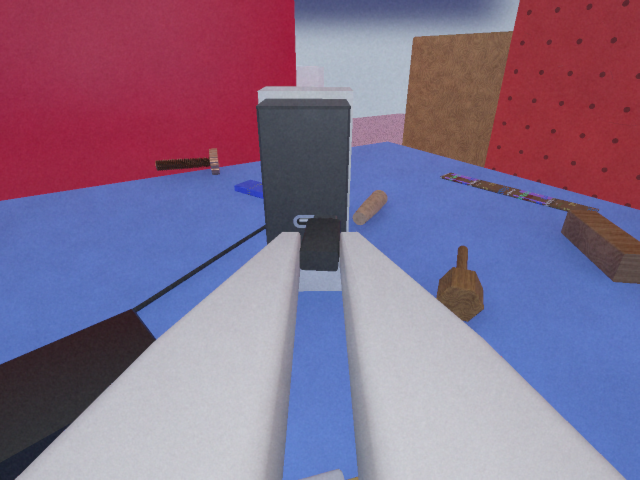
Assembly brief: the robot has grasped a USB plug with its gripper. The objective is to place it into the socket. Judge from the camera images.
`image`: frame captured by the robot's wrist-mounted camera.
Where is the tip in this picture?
(325, 217)
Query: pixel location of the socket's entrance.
(308, 221)
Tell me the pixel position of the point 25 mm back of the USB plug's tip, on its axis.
(319, 255)
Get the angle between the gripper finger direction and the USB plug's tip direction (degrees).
5 degrees
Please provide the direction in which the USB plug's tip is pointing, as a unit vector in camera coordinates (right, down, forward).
[0.07, -0.45, 0.89]
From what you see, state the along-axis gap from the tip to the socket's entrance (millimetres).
4 mm
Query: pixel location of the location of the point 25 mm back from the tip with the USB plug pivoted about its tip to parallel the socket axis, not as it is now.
(327, 255)
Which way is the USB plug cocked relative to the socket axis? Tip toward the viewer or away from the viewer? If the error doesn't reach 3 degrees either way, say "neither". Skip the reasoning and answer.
neither
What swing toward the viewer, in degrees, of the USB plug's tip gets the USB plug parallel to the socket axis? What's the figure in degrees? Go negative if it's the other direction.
0
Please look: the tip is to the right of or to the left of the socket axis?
right
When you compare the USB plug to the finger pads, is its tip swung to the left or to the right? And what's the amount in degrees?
right, 5 degrees
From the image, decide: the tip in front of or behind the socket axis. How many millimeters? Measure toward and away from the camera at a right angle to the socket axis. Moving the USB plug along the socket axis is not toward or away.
in front, 4 mm
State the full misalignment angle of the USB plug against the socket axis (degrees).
5 degrees
